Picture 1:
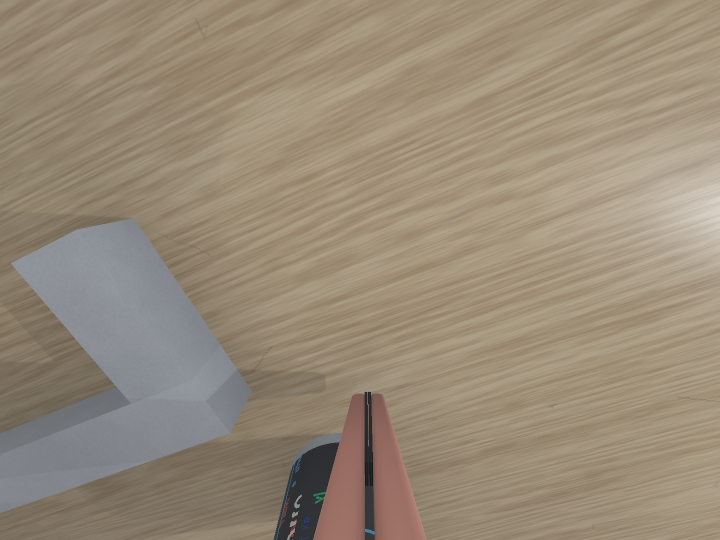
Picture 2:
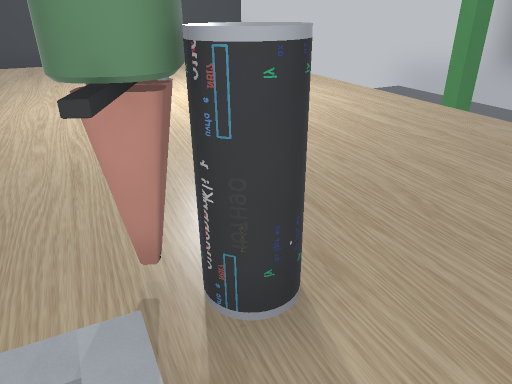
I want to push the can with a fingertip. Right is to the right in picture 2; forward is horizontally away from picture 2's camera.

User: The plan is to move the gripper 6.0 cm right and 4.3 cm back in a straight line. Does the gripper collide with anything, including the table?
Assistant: Yes.
